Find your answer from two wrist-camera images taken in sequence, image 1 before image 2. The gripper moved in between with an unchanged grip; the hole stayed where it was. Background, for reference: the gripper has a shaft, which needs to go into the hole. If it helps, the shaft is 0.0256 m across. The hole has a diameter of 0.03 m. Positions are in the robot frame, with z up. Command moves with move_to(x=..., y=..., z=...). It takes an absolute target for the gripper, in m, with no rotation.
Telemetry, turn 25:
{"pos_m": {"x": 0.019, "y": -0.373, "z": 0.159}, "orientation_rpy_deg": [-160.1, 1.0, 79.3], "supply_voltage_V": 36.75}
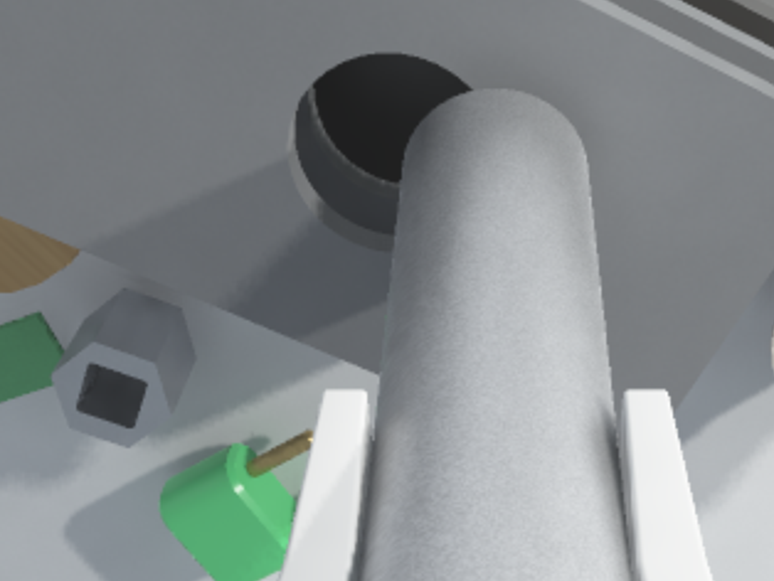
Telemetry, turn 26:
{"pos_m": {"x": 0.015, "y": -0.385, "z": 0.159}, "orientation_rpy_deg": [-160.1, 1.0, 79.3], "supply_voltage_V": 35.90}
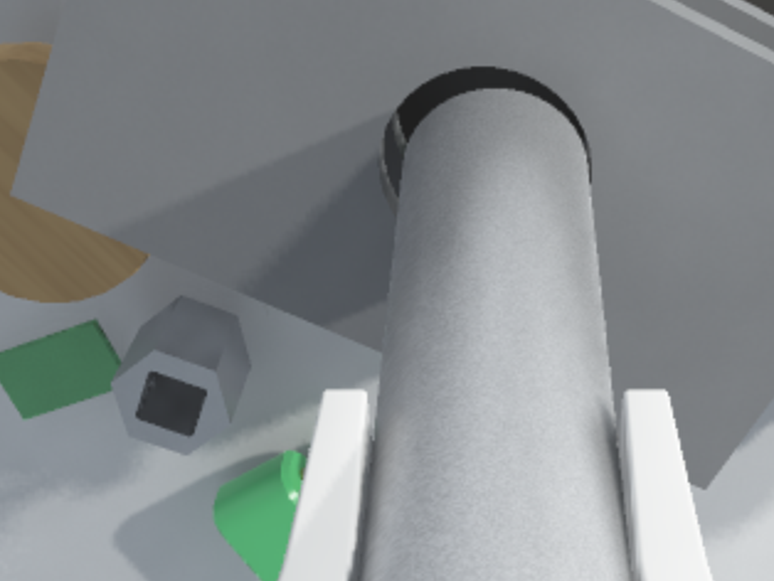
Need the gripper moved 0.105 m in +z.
move_to(x=0.015, y=-0.385, z=0.264)
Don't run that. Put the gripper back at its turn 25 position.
move_to(x=0.019, y=-0.373, z=0.159)
